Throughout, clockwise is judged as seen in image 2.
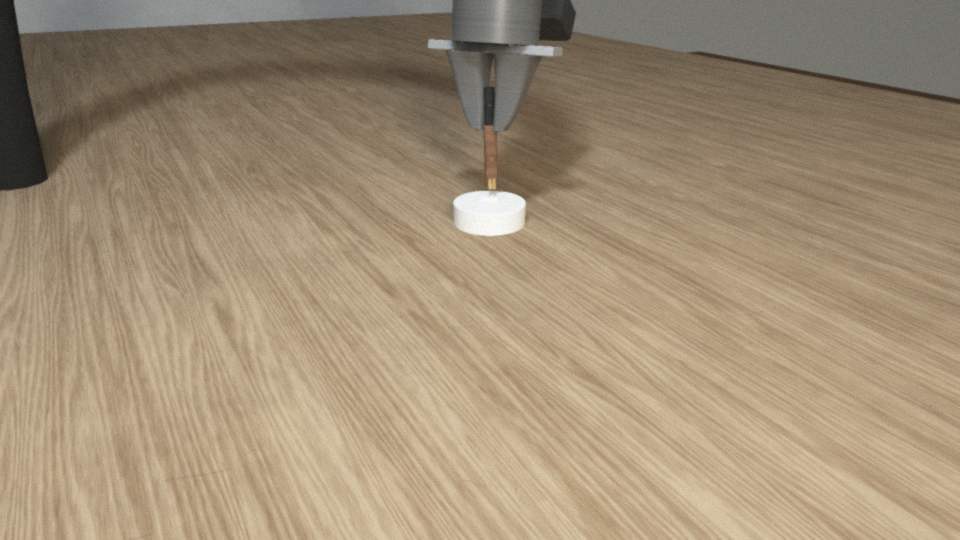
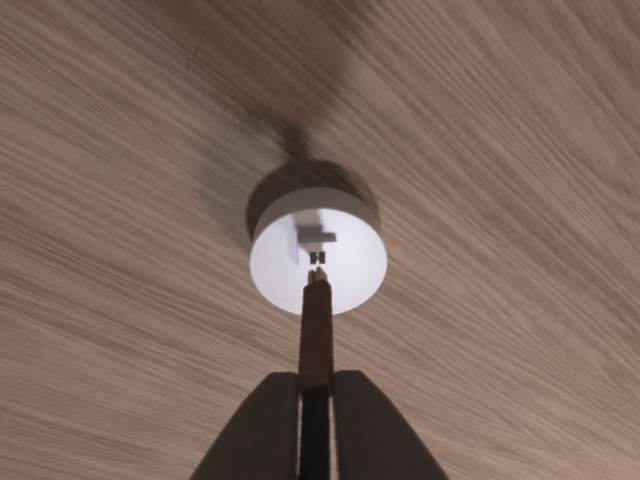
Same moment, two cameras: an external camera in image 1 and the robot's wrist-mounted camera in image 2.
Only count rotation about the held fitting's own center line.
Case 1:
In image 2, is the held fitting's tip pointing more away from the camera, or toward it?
away
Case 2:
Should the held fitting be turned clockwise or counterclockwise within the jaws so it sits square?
clockwise
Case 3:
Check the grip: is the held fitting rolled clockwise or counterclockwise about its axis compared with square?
counterclockwise
